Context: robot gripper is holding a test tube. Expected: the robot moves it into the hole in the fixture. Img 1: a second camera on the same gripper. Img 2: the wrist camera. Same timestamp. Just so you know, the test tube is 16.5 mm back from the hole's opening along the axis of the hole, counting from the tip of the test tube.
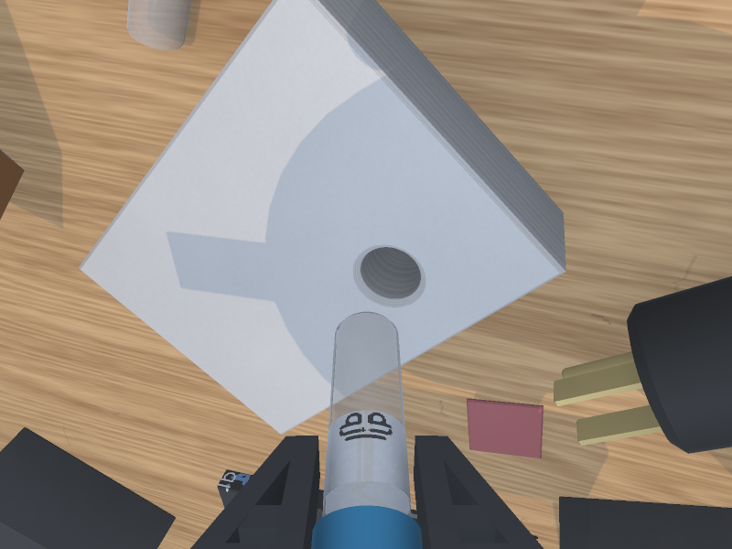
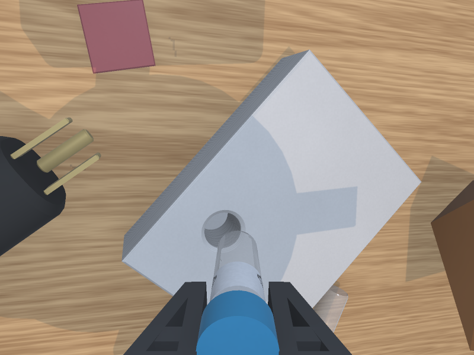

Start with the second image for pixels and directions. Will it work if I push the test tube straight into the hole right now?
No. Tilt the test tube's back end 15° right, pivoting on its tip. Move the test tube 1.0 mm toward the bottom of the picture. Then slide it straight in.
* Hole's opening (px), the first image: (388, 277)
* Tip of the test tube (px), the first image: (366, 333)
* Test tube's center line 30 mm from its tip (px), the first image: (366, 486)
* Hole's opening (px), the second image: (223, 231)
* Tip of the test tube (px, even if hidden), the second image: (237, 248)
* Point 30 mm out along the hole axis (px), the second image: (251, 272)
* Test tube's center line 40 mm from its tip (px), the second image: (237, 335)
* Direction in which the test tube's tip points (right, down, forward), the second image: [0.00, -0.18, 0.98]
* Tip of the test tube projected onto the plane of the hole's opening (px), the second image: (223, 228)
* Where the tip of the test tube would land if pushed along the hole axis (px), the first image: (388, 281)
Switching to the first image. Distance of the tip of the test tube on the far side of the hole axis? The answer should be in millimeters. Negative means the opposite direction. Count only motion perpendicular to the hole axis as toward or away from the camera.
1.0
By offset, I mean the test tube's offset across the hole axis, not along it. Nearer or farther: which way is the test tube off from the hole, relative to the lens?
Farther
